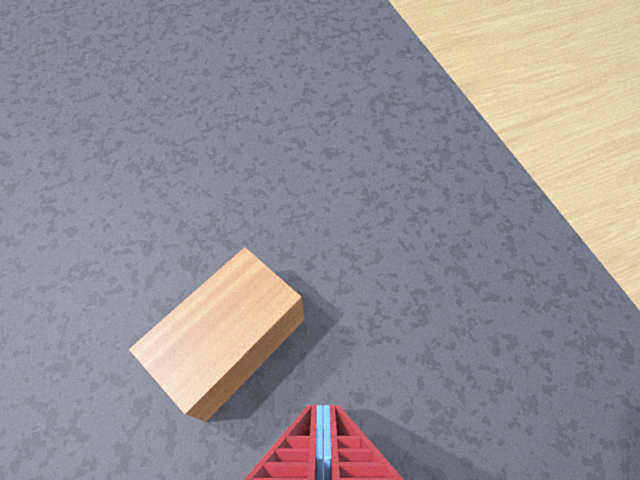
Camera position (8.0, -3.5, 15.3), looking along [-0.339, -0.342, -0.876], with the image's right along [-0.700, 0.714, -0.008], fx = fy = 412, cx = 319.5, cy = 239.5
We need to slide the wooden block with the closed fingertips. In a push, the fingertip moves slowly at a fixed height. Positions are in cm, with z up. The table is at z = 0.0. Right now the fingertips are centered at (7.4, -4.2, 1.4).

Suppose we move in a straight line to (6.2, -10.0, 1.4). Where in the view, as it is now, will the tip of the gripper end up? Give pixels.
(230, 284)

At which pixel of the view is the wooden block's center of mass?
(225, 333)

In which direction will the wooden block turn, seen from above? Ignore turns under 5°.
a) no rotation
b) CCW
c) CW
b
